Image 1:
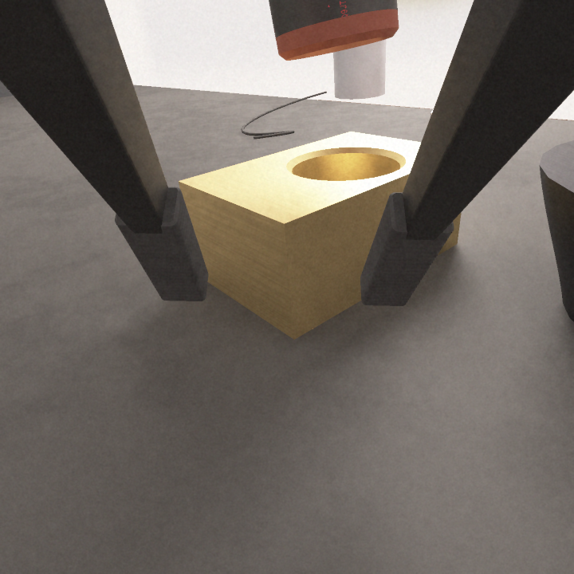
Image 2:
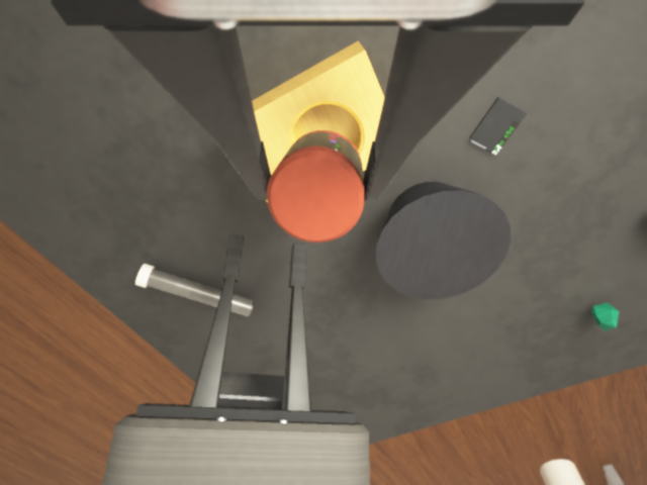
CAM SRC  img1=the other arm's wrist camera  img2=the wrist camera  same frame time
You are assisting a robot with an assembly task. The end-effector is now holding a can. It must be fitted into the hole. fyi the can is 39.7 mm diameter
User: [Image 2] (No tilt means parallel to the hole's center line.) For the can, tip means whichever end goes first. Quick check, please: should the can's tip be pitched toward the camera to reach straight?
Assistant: Yes
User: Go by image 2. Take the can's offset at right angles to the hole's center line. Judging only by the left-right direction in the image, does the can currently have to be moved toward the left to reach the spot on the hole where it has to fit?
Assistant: No
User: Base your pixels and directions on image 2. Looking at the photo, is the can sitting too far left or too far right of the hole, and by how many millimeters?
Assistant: Too far left, 2.6 mm
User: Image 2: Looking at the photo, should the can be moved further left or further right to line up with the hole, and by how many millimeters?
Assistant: Further right, 2.6 mm
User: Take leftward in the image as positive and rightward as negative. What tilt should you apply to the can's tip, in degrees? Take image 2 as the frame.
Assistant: 4.8°
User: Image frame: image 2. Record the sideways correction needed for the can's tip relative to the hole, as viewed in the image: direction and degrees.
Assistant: Left, 4.8°
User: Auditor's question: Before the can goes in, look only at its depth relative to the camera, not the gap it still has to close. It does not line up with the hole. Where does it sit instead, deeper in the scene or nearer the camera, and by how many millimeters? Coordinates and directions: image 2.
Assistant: Deeper in the scene, 1.6 mm
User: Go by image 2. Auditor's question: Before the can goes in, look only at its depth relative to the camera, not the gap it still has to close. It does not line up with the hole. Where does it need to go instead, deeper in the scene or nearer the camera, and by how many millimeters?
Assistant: Nearer the camera, 1.6 mm
